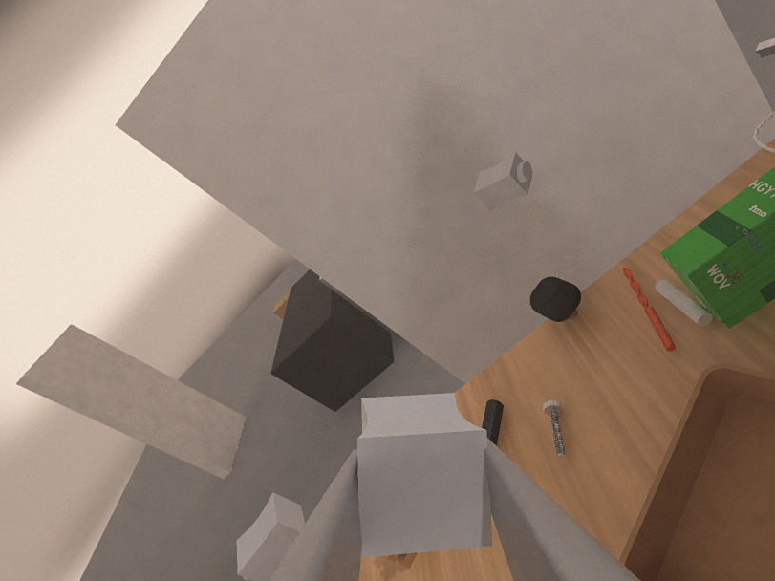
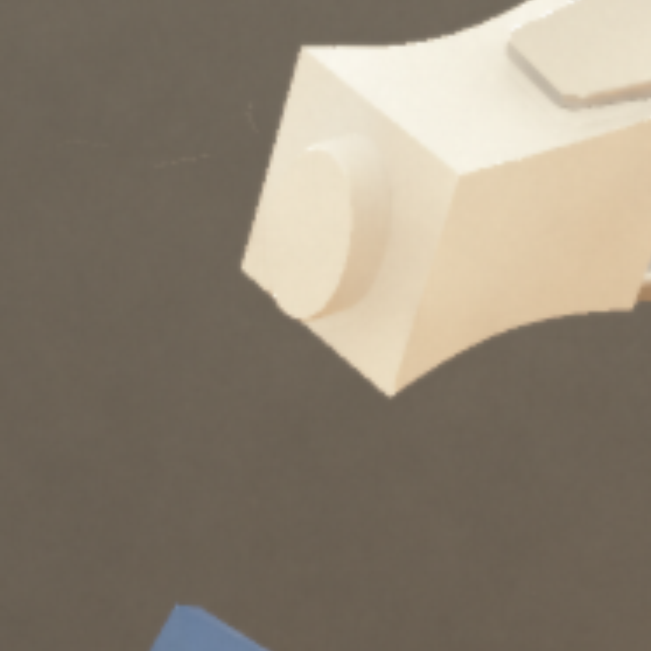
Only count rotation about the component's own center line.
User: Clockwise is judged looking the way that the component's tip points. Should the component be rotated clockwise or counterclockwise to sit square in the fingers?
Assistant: counterclockwise

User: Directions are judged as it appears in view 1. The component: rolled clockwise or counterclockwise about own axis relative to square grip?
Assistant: clockwise
